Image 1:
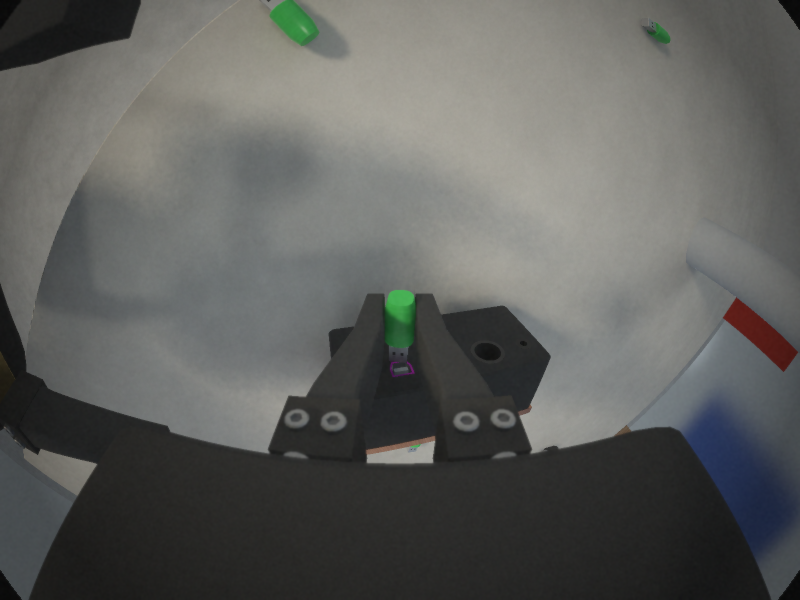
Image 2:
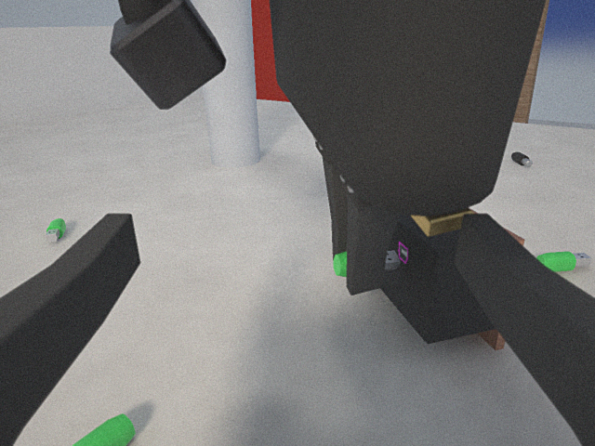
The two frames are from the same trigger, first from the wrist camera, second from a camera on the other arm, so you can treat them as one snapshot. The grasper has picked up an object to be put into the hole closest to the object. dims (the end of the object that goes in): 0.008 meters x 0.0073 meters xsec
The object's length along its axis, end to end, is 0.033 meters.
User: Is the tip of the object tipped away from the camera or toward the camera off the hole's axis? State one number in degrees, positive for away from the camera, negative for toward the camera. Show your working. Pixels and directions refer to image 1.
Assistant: Tip at (398, 356)
30 mm back along its center line: (400, 304)
If it were straight, that would be at (399, 300)
The difference has a component of 4.2 px toward the camera
At about 1.35 px/mm, that's 4.2 / 1.35 = 3.1 mm
Its rear end leans asin(3.1 / 30) = 6° that way, so its tip points away from the camera
=> 6
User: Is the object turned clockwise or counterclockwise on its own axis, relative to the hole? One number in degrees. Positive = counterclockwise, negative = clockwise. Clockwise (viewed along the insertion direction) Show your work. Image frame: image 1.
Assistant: Across its tip, its midline runs from (390, 355) to (407, 357)
Matched to the hole, that would run from (390, 357) to (407, 355)
So it's rolled about 21° clockwise
=> -21
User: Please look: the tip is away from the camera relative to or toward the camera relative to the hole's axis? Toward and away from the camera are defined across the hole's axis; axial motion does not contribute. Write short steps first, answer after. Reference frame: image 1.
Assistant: Image 1: tip at (398, 356), hole at (401, 368)
Image 2: tip at (395, 260), hole at (403, 253)
Let g be the gap along the axis, d the offset away from image 1's camera, and s the offset to the right in image 1
s ≈ -1.1 mm
In image 1 it looks 5.3 mm out along the axis: 0.71 g + 0.7 d = 5.3
In image 2 it looks 3.2 mm across the axis (down is positive): 0.7 d - 0.72 s = 3.2
Solving: g = 4.1 mm, d = 3.4 mm
=> Away
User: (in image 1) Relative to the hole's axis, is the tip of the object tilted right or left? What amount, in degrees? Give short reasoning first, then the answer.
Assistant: Tip at (398, 356)
30 mm back along its center line: (400, 304)
If it were straight, that would be at (399, 300)
The difference has a component of 1.2 px right
At about 2.55 px/mm, that's 1.2 / 2.55 = 0.5 mm
Its rear end leans asin(0.5 / 30) = 1° that way, so its tip points left
=> Left, 1 deg
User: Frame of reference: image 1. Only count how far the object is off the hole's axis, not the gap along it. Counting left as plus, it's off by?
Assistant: 1.1 mm
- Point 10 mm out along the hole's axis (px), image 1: (401, 351)
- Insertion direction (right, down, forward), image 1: [-0.01, 0.85, 0.52]
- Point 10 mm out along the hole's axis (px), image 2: (385, 256)
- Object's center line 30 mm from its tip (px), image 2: (343, 264)
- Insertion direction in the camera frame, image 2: [0.96, -0.14, 0.23]
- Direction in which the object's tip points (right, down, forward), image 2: [0.96, -0.05, 0.28]
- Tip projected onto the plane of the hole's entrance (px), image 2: (402, 259)
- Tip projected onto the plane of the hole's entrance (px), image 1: (398, 362)
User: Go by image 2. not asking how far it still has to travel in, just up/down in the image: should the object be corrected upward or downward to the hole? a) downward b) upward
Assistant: b
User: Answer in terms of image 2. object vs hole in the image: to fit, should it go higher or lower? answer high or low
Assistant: high
